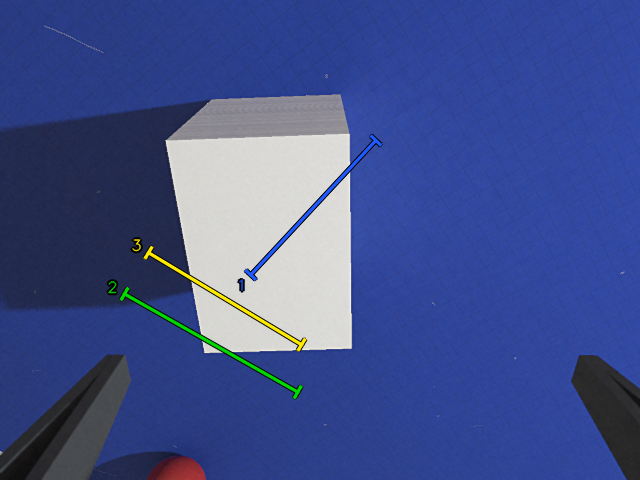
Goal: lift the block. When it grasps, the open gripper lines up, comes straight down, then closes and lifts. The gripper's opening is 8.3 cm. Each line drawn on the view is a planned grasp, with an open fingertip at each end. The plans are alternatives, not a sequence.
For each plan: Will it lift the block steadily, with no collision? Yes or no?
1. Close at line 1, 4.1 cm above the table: No
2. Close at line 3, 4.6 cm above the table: No
